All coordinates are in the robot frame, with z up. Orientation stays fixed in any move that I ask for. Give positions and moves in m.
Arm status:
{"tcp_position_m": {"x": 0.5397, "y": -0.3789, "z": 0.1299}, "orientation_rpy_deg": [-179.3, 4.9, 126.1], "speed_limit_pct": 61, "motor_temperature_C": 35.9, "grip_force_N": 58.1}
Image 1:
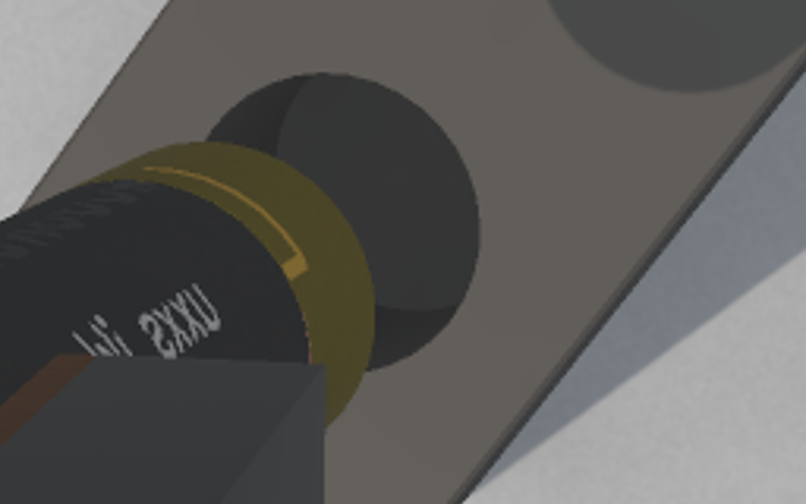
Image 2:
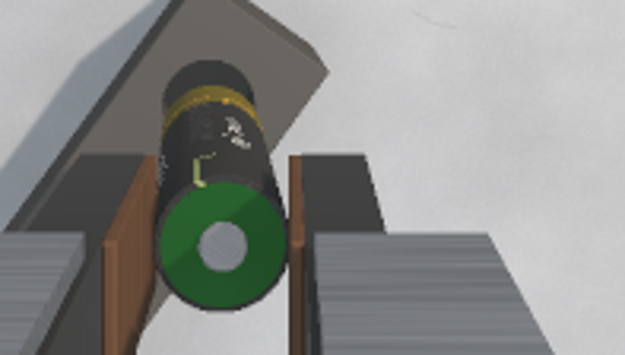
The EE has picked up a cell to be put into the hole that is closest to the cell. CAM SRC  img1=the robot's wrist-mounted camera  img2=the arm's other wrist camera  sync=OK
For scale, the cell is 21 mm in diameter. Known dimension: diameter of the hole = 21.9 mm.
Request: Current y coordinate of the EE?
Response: -0.3789 m
